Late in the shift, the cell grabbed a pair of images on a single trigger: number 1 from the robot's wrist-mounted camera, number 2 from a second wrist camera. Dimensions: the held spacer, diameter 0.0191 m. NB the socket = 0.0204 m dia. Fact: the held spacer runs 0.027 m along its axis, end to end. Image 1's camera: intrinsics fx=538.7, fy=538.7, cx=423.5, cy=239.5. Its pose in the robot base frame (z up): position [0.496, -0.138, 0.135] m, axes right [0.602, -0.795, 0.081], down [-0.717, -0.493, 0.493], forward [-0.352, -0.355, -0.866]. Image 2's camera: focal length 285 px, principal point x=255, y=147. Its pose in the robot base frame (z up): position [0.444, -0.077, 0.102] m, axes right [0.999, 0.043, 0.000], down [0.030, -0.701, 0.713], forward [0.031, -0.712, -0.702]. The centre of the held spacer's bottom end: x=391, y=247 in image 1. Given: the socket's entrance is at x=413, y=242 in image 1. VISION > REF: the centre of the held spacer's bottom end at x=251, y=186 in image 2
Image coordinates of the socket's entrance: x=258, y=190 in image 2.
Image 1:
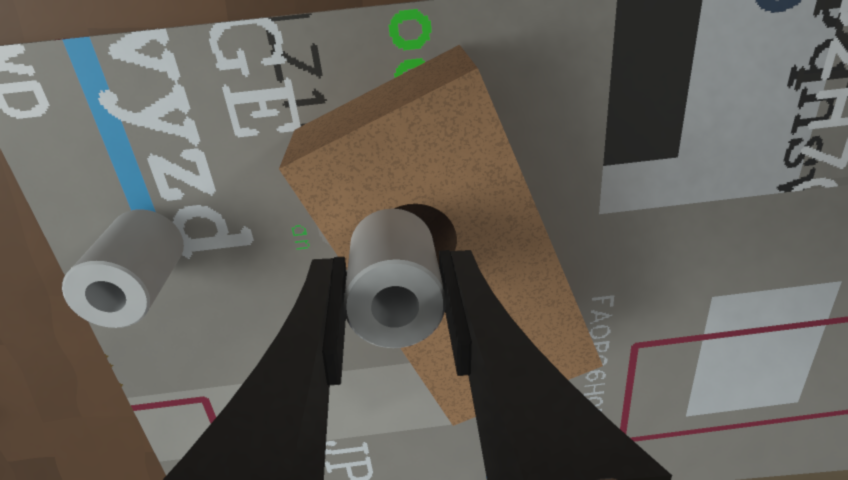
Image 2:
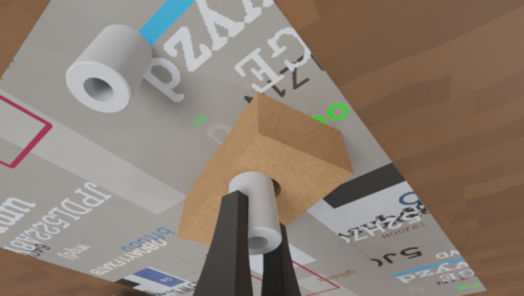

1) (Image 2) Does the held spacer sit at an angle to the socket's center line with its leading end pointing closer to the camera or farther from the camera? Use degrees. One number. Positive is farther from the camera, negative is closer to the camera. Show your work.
Leading end at x=251, y=186
20 mm back along its center line: x=254, y=227
If it were straight, that would be at x=250, y=228
The difference has a component of 1.6 px closer to the camera
At about 1.31 px/mm, that's 1.6 / 1.31 = 1.2 mm
Its tail end leans asin(1.2 / 20) = 3° that way, so its leading end points farther from the camera
Final answer: 3

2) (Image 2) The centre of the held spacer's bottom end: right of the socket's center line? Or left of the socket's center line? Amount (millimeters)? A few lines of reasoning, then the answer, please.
Leading end at x=251, y=186, socket at x=258, y=190
Gap along the axis ≈ 1.1 mm
Pushed straight in, it lands at x=251, y=184
Its miss has a component of 7.2 px left
Scale that way ≈ 2.27 px/mm
Offset = 7.2 / 2.27 = 3.2 mm
Final answer: Left, 3.2 mm

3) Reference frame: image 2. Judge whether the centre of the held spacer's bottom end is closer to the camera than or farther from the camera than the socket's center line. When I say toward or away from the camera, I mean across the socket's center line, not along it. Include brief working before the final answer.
Image 2: leading end at x=251, y=186, socket at x=258, y=190
Image 1: leading end at x=391, y=247, socket at x=413, y=242
Let g be the gap along the axis, d the offset away from image 2's camera, and s the offset to the right in image 2
s ≈ -3.2 mm
In image 2 it looks -1.5 mm out along the axis: 0.81 g + 0.59 d + 0.01 s = -1.5
In image 1 it looks -5.1 mm across the axis (right is positive): 0.76 d + 0.65 s = -5.1
Solving: g = 1.1 mm, d = -4.0 mm
Final answer: Closer

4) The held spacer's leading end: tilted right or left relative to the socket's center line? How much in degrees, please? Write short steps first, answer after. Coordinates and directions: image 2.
Leading end at x=251, y=186
20 mm back along its center line: x=254, y=227
If it were straight, that would be at x=250, y=228
The difference has a component of 4.2 px right
At about 2.62 px/mm, that's 4.2 / 2.62 = 1.6 mm
Its tail end leans asin(1.6 / 20) = 5° that way, so its leading end points left
Final answer: Left, 5°
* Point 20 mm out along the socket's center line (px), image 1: x=420, y=292
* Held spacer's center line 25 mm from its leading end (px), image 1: x=394, y=302
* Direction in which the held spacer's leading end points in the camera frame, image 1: [-0.08, -0.40, 0.91]
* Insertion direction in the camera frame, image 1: [-0.08, -0.49, 0.87]
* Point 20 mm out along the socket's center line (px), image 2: x=258, y=231
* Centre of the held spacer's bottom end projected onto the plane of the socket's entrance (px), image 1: x=391, y=245
